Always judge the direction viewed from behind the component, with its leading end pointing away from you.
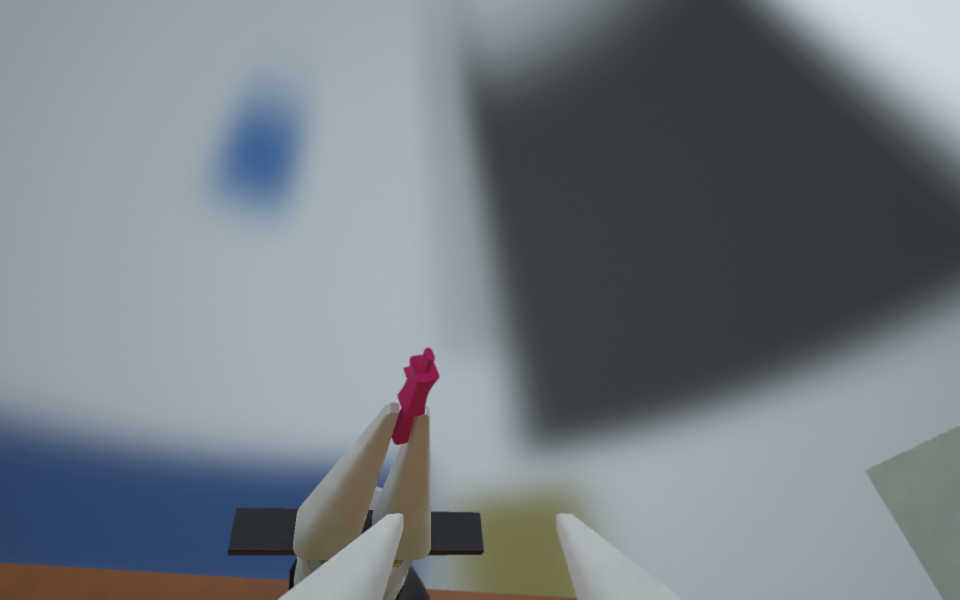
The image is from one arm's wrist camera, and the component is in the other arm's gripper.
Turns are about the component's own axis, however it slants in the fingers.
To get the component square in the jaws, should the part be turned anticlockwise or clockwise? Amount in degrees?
17° anticlockwise
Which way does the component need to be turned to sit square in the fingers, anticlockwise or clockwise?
anticlockwise
